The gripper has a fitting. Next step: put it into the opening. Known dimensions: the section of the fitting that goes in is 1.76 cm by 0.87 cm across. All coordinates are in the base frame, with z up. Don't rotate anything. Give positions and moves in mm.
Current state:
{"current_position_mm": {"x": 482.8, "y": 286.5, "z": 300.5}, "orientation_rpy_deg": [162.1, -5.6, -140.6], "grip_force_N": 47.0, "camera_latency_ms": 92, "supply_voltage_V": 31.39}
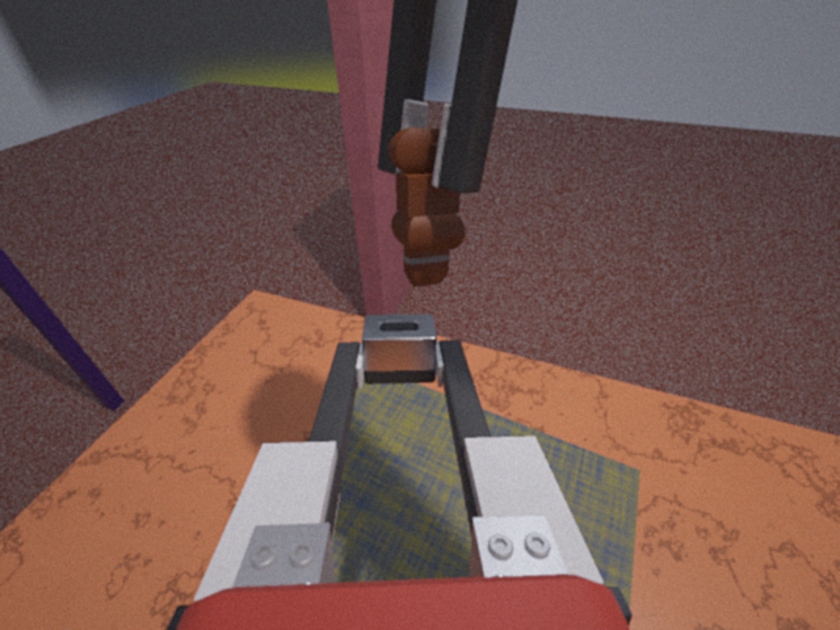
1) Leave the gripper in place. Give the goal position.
{"x": 482.8, "y": 286.5, "z": 300.5}
